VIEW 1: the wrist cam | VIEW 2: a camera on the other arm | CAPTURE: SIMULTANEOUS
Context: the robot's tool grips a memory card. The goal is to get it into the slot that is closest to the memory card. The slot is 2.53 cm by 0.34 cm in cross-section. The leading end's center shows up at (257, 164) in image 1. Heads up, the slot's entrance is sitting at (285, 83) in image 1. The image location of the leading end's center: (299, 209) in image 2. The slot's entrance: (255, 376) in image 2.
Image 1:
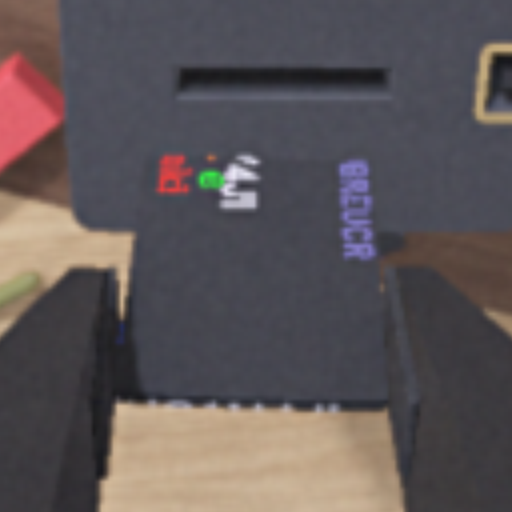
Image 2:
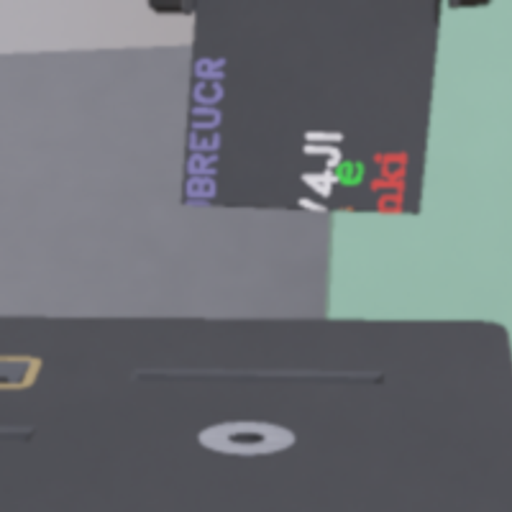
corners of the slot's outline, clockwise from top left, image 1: (178, 70), (391, 70), (389, 96), (179, 96)
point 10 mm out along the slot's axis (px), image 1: (289, 125)
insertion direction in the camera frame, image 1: [0.01, -0.44, 0.90]
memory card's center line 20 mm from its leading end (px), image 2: (317, 6)
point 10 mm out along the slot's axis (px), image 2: (258, 284)
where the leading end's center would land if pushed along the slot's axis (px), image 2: (292, 375)
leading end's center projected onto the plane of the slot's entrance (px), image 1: (253, 85)

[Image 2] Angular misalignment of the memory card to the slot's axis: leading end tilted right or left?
left

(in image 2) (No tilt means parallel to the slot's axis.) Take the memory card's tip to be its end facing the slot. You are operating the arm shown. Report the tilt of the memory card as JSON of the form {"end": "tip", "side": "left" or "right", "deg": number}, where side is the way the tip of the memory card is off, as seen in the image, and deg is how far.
{"end": "tip", "side": "left", "deg": 3}

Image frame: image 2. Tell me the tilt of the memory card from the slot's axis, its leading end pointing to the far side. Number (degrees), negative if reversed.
-9

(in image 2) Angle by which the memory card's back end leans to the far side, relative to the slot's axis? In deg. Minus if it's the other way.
9

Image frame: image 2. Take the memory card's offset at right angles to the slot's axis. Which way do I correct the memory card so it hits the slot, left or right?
left
